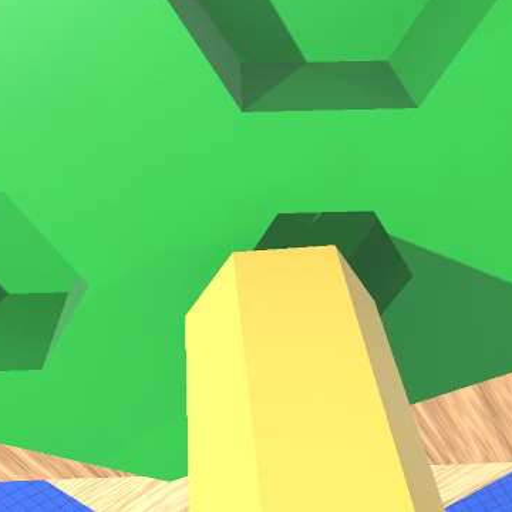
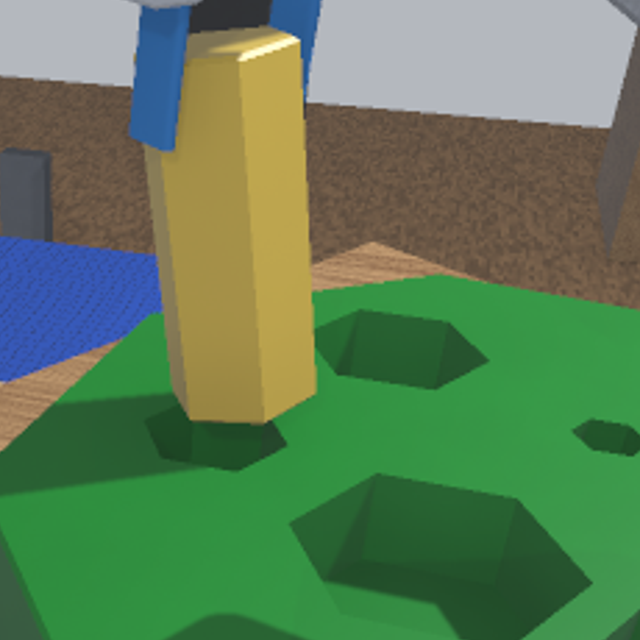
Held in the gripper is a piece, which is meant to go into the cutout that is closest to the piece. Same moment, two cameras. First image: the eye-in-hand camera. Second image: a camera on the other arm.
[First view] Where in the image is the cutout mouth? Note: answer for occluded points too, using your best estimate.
(322, 278)
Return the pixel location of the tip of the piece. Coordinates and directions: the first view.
(280, 304)
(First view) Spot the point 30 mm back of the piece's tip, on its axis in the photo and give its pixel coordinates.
(304, 437)
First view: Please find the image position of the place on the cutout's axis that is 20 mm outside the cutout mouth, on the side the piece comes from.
(335, 343)
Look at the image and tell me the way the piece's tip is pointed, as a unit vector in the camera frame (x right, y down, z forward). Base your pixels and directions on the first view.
[-0.11, -0.55, 0.83]
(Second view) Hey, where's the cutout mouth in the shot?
(214, 432)
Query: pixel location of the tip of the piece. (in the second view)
(242, 394)
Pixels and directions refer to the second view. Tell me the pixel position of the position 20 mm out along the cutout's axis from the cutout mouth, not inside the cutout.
(219, 368)
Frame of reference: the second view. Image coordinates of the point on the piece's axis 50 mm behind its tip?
(228, 219)
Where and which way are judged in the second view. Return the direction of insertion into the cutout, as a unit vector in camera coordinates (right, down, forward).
[0.00, 0.83, 0.56]
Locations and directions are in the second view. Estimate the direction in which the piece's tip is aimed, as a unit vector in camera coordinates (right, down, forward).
[0.15, 0.85, 0.51]
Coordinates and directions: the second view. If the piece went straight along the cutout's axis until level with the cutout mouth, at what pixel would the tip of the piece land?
(240, 420)
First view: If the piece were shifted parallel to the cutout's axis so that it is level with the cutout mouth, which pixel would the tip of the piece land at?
(278, 279)
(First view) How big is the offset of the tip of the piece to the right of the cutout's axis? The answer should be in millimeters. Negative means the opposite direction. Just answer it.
-10.1
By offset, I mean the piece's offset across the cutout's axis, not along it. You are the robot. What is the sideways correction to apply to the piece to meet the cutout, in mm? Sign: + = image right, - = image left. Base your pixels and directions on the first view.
+10.1 mm
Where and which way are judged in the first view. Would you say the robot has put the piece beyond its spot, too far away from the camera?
No
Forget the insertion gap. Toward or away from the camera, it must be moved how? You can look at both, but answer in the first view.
Away from the camera
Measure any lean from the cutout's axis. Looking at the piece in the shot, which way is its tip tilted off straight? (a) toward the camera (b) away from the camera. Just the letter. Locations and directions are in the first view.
a
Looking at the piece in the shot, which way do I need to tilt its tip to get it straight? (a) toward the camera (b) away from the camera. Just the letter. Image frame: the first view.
b
